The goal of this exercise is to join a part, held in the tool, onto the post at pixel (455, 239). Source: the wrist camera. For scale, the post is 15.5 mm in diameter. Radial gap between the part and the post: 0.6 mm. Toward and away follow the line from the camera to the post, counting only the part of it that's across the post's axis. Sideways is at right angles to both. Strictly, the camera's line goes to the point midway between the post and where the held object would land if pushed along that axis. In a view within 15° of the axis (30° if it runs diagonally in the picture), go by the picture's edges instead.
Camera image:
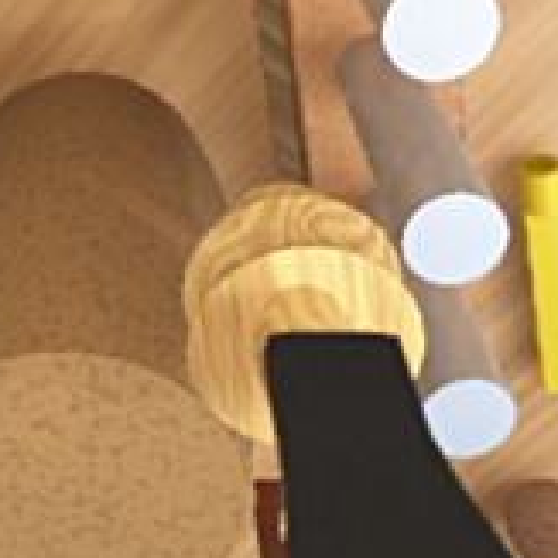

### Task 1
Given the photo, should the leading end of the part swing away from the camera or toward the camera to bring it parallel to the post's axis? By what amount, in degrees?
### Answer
toward, 2°
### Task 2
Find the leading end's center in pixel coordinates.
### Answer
(281, 244)
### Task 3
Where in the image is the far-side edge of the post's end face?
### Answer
(467, 280)
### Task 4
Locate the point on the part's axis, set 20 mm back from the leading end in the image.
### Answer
(297, 317)
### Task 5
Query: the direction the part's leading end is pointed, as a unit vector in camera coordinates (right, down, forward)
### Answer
[0.00, -0.42, 0.91]
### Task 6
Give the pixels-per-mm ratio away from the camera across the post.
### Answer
5.7
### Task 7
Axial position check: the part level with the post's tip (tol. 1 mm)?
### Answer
yes
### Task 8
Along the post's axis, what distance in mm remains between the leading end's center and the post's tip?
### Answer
0 mm
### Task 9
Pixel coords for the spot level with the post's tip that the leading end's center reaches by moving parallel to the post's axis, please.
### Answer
(280, 243)
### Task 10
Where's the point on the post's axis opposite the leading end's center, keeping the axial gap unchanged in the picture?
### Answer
(455, 241)
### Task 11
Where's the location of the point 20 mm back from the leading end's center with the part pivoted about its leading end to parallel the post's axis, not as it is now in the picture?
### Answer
(298, 321)
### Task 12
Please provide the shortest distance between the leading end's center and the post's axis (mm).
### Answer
26 mm
